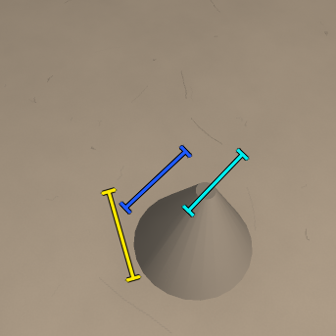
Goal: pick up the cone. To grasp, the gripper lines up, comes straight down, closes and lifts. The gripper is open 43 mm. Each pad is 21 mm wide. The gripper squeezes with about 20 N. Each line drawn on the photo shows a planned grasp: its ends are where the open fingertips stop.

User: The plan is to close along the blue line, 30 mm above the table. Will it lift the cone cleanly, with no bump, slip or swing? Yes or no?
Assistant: No
